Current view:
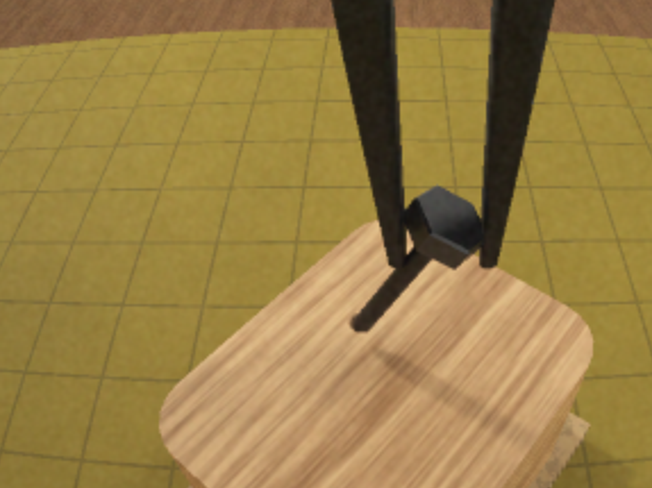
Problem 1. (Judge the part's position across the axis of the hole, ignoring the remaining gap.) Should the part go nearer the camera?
No

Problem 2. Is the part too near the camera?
Yes

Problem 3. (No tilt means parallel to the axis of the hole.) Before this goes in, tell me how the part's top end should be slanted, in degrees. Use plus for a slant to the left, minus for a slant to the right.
+28°

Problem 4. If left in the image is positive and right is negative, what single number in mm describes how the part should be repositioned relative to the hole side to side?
-0.9 mm
